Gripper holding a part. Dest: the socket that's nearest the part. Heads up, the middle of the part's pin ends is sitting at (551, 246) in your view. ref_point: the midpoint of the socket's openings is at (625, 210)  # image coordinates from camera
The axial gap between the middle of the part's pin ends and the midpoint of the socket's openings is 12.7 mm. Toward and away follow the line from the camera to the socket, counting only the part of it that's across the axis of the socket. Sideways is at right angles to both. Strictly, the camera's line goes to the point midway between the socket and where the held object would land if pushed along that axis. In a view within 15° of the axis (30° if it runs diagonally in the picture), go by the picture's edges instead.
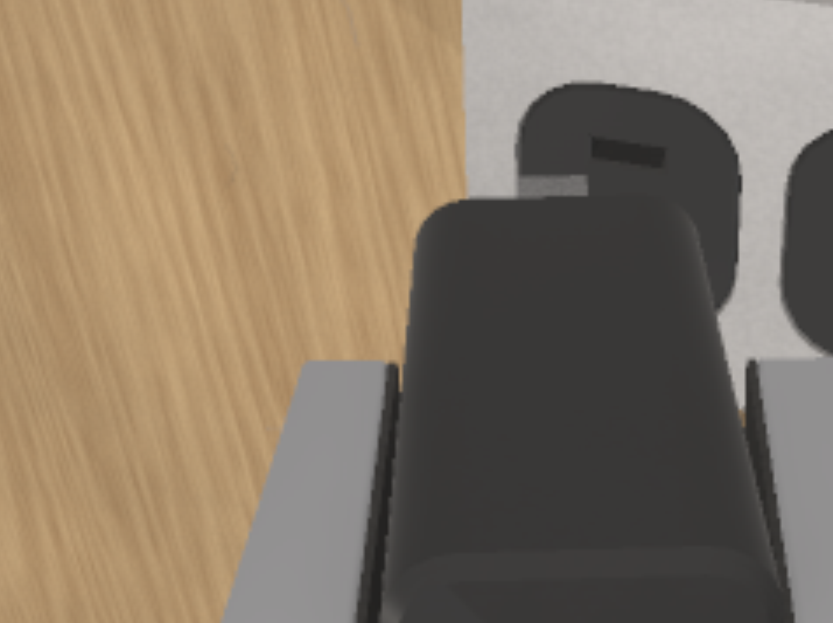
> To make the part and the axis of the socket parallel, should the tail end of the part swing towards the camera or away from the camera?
away

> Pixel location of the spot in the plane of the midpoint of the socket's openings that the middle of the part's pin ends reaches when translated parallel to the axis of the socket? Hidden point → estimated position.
(589, 172)

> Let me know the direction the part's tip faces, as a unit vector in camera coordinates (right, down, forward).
[-0.03, -0.29, 0.96]

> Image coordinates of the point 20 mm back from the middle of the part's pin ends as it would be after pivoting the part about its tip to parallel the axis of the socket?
(481, 385)

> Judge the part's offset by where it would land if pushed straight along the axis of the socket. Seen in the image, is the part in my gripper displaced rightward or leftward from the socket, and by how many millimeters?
Leftward, 5 mm

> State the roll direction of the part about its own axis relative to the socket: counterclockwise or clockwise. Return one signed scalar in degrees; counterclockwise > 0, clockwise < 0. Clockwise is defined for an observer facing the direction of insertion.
+1.6

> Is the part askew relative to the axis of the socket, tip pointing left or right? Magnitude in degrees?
13.9° left

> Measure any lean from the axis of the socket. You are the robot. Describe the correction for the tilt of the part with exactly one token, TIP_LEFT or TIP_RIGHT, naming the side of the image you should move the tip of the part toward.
TIP_RIGHT

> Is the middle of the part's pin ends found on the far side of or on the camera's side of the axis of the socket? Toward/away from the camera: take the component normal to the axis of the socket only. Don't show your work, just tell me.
camera's side
